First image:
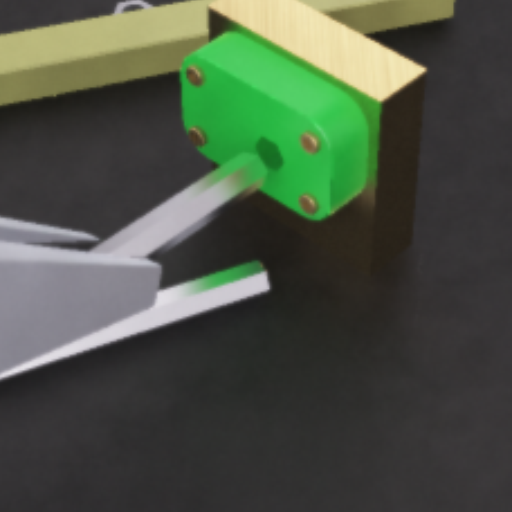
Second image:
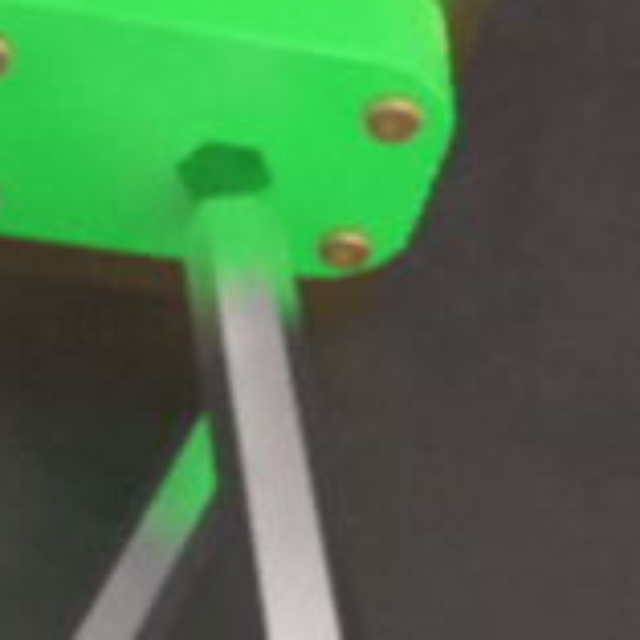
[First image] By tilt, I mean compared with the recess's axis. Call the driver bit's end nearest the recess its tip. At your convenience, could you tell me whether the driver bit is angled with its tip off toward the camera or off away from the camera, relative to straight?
Away

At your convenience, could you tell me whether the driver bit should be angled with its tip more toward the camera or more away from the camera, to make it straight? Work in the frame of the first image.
Toward

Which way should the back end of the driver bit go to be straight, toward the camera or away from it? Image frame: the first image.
Away from the camera, by 11°.

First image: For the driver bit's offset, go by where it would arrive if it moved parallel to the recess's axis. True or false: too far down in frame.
True

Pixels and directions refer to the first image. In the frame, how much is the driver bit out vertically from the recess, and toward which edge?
1 mm, toward the bottom edge

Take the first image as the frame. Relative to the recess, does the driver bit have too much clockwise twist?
No.
